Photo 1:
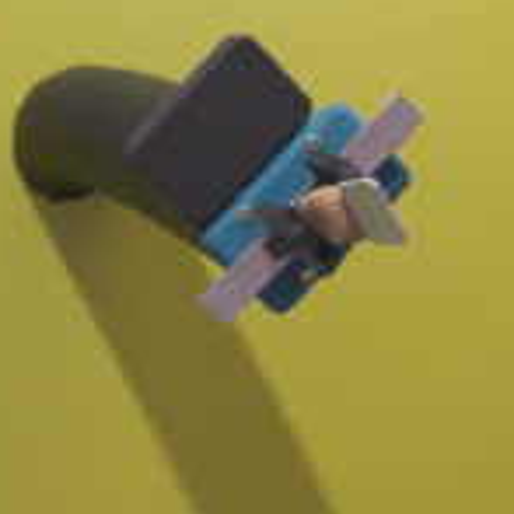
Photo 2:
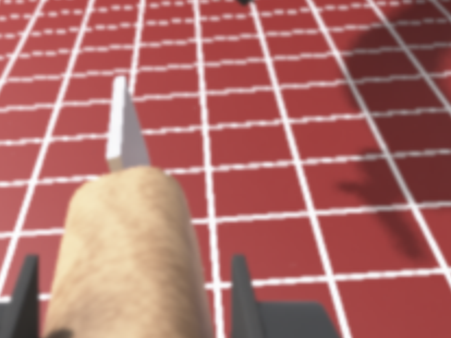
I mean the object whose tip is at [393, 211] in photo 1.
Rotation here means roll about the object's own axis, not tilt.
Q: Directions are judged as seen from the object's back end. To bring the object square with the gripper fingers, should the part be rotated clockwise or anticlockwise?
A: clockwise
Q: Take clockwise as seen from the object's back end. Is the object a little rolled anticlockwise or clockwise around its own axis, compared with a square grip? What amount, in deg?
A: anticlockwise, 15°
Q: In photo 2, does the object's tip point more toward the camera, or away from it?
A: away
